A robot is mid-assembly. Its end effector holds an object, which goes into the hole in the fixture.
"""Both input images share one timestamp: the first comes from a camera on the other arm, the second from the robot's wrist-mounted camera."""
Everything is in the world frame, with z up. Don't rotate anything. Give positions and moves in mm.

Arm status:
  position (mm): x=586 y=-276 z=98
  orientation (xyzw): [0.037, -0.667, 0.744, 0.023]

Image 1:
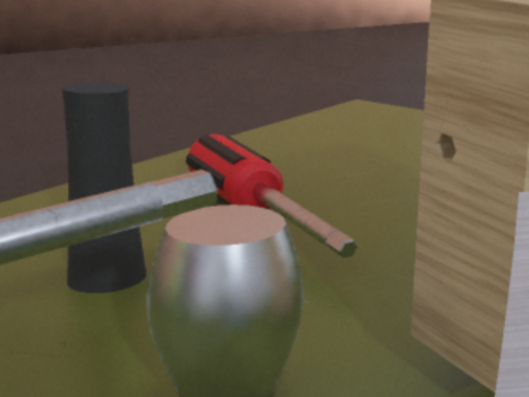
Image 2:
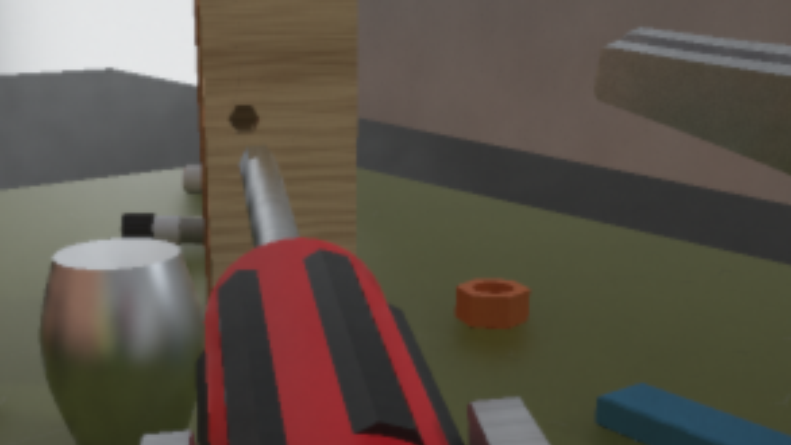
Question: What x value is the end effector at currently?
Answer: 586
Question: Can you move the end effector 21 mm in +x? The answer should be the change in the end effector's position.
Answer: x=21 y=0 z=0
